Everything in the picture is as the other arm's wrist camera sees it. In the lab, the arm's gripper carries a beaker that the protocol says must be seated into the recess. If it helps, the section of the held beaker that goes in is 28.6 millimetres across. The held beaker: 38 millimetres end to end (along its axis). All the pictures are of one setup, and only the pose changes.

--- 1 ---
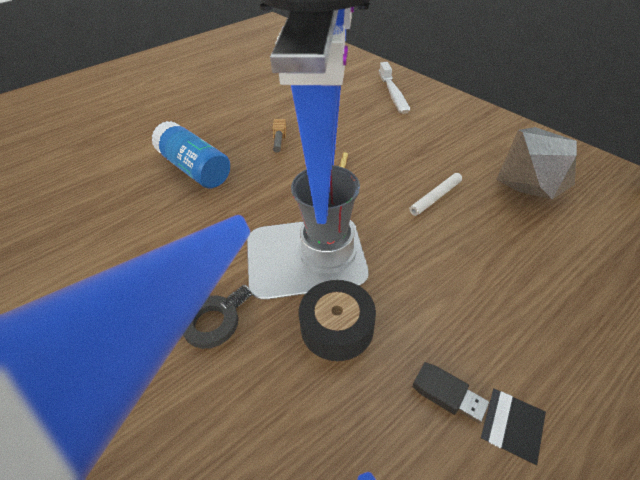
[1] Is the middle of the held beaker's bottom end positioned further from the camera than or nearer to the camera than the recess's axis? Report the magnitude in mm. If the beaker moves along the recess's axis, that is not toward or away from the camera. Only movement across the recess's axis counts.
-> 0.0 mm
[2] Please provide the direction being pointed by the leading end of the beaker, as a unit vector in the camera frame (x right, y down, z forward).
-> [0.04, 0.68, 0.73]

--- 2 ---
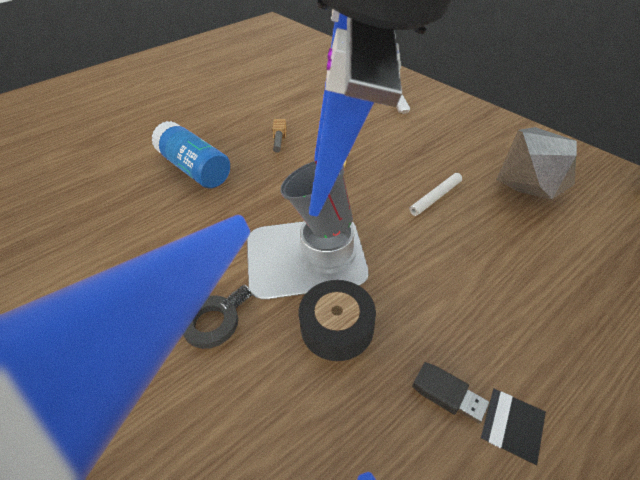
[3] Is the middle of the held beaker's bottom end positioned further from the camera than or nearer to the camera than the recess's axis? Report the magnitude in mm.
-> nearer, 1.3 mm
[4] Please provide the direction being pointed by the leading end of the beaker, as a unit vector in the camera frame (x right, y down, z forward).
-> [0.37, 0.74, 0.56]

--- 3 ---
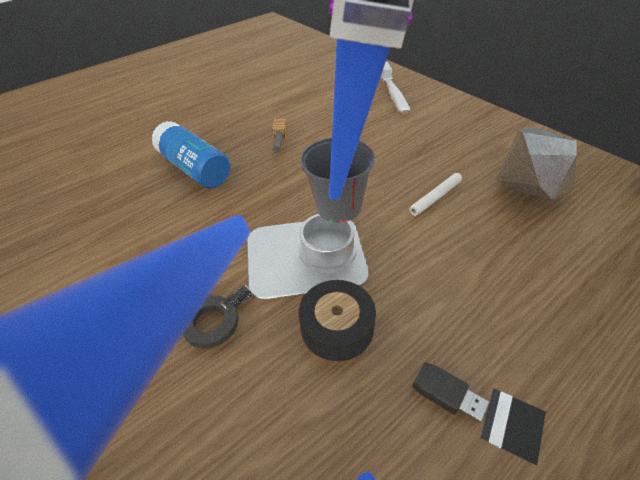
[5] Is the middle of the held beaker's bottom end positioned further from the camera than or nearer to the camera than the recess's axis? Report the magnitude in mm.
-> nearer, 3.3 mm
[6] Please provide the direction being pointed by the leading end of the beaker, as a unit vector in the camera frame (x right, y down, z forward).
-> [0.06, 0.69, 0.73]

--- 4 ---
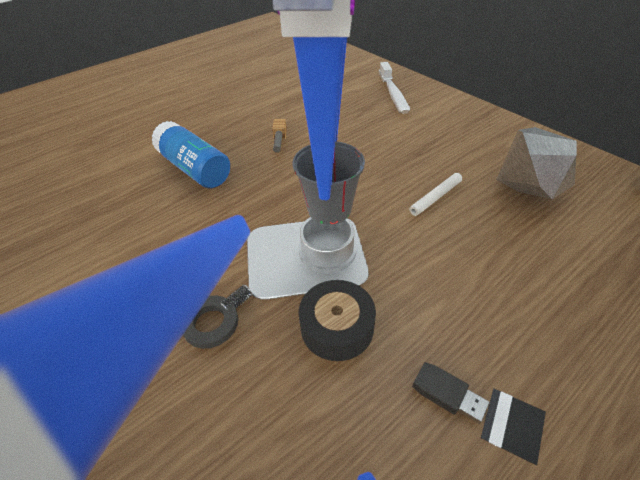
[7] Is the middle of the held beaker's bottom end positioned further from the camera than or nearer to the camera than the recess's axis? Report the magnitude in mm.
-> further, 0.8 mm
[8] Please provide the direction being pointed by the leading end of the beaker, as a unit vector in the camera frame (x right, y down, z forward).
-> [0.03, 0.69, 0.73]
